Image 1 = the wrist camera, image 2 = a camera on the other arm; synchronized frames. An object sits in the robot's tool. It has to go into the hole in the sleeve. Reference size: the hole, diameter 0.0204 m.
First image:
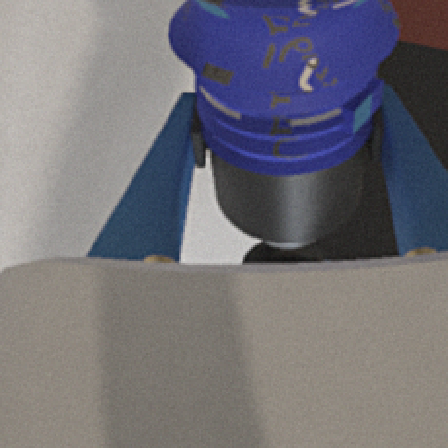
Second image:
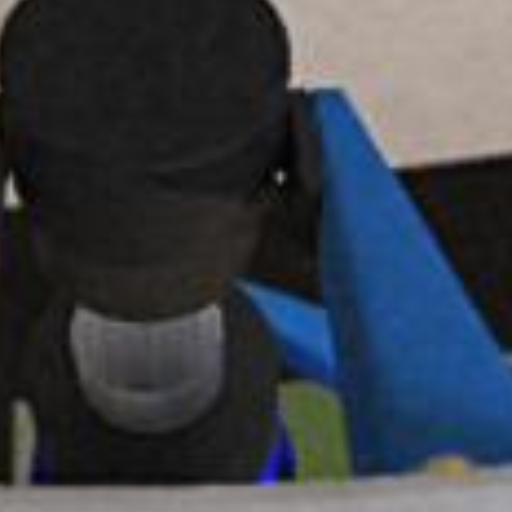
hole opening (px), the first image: (284, 269)
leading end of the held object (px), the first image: (289, 219)
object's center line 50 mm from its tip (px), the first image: (284, 63)
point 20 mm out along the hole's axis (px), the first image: (288, 228)
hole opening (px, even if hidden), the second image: (145, 228)
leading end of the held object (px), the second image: (146, 327)
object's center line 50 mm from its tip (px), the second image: (160, 454)
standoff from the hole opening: 23.8 mm
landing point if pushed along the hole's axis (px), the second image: (145, 229)
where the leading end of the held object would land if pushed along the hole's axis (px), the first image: (284, 269)
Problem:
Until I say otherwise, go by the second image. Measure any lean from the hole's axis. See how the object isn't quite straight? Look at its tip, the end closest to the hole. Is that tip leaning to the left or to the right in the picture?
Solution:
Left
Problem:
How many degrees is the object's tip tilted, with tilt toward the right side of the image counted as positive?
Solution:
-2°
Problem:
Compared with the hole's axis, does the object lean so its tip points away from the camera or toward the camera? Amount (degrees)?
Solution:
toward, 3°
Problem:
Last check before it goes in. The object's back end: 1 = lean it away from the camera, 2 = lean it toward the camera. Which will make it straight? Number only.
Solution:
2
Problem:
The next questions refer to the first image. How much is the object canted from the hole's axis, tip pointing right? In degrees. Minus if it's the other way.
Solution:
4
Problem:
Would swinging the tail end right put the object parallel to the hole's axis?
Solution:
yes
